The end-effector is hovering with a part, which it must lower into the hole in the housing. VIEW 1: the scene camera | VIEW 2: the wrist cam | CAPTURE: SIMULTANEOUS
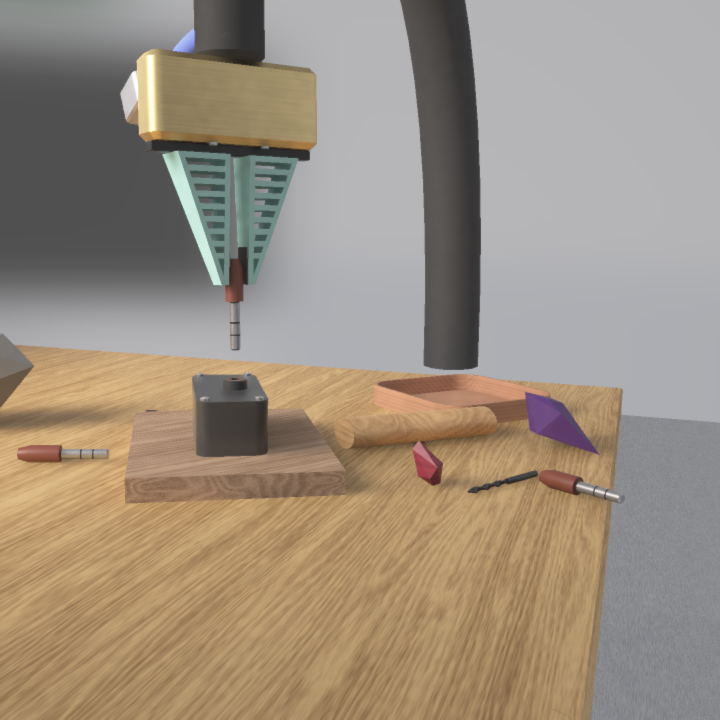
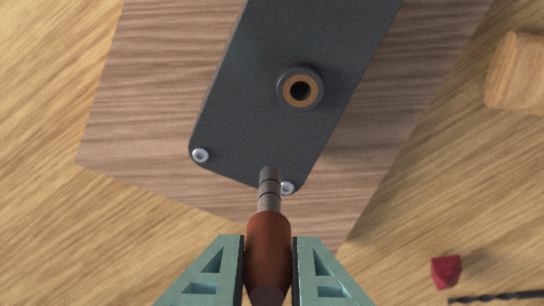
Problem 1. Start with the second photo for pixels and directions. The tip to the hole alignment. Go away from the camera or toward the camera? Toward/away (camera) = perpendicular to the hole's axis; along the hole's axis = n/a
Toward

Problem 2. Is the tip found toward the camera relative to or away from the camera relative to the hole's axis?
Away

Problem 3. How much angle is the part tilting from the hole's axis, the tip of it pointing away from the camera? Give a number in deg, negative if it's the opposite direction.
3

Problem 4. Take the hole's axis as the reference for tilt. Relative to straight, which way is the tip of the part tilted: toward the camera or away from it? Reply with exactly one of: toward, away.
away

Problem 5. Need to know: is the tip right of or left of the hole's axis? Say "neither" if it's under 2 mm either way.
Left

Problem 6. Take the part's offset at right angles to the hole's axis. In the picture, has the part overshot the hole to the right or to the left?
It has overshot to the left.

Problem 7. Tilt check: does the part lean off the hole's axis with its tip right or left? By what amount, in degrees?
0°

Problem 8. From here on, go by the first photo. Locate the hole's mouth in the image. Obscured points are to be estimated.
(235, 379)

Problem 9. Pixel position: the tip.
(235, 350)

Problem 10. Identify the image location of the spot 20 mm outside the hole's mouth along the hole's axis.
(235, 348)

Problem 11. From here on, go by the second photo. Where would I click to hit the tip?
(270, 173)

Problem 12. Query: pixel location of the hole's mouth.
(300, 90)

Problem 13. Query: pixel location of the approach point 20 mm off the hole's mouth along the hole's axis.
(302, 116)

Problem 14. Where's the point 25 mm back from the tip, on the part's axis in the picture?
(269, 218)

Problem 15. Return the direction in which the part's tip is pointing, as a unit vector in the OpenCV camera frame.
[0.00, -0.43, 0.90]

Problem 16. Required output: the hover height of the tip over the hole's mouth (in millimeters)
22

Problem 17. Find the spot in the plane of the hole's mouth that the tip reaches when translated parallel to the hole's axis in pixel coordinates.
(271, 141)

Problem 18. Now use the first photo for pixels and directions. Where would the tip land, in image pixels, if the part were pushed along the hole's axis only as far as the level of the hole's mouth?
(235, 384)
